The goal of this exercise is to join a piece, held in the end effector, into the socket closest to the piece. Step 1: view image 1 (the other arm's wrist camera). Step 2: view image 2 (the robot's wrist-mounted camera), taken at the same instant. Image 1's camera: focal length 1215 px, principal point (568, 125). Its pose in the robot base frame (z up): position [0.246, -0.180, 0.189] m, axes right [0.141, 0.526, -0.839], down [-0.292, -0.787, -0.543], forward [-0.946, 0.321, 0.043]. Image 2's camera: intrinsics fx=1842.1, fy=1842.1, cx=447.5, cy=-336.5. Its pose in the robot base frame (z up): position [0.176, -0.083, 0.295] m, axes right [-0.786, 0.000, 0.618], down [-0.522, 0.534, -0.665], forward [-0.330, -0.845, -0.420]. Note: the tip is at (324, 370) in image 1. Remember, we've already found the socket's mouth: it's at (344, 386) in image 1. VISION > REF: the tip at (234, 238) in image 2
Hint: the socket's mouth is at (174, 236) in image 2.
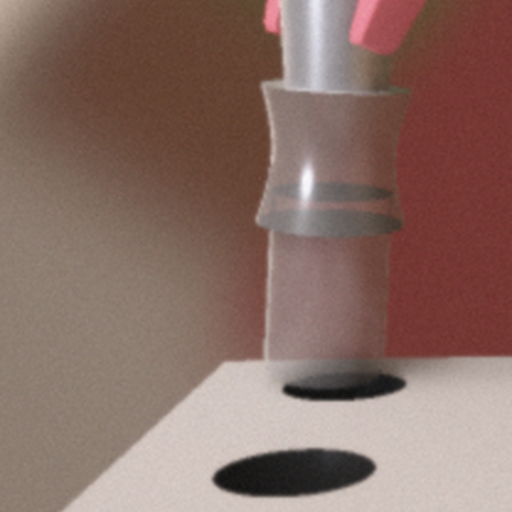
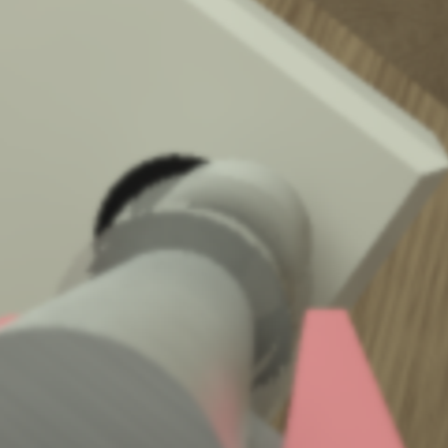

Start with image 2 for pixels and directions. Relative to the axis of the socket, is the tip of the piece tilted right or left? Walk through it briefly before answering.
Tip at (234, 238)
30 mm back along its center line: (163, 346)
If it were straight, that would be at (223, 342)
The difference has a component of 59.6 px left
At about 17.85 px/mm, that's 59.6 / 17.85 = 3.3 mm
Its back end leans asin(3.3 / 30) = 6° that way, so its tip points right
=> right
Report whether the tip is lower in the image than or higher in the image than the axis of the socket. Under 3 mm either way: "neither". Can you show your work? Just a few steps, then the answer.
Tip at (234, 238), socket at (174, 236)
Gap along the axis ≈ 0.8 mm
Pushed straight in, it lands at (234, 236)
Its miss has a component of 1.6 px down in the image
Scale that way ≈ 14.1 px/mm
Offset = 1.6 / 14.1 = 0.1 mm
=> neither
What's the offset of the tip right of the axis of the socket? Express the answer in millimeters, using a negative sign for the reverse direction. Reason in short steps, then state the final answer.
Tip at (234, 238), socket at (174, 236)
Gap along the axis ≈ 0.8 mm
Pushed straight in, it lands at (234, 236)
Its miss has a component of 59.5 px right
Scale that way ≈ 13.82 px/mm
Offset = 59.5 / 13.82 = 4.3 mm
=> 4.3
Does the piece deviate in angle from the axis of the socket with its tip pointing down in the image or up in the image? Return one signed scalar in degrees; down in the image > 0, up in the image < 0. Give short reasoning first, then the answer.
Tip at (234, 238)
30 mm back along its center line: (163, 346)
If it were straight, that would be at (223, 342)
The difference has a component of 2.7 px down in the image
At about 18.32 px/mm, that's 2.7 / 18.32 = 0.1 mm
Its back end leans asin(0.1 / 30) = 0° that way
=> 0
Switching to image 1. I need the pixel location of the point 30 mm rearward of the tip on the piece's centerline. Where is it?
(338, 65)
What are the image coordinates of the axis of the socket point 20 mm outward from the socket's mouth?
(342, 176)
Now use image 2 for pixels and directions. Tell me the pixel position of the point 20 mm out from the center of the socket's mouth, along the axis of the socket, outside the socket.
(158, 299)
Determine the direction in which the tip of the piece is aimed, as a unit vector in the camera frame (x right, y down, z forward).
[0.02, 0.11, 0.99]
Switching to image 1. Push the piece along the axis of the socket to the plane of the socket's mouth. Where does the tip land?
(324, 378)
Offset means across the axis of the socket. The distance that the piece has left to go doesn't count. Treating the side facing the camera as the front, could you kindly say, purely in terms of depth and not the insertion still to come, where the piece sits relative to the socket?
Behind it
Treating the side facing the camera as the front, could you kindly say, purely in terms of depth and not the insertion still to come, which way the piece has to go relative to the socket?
Toward the front
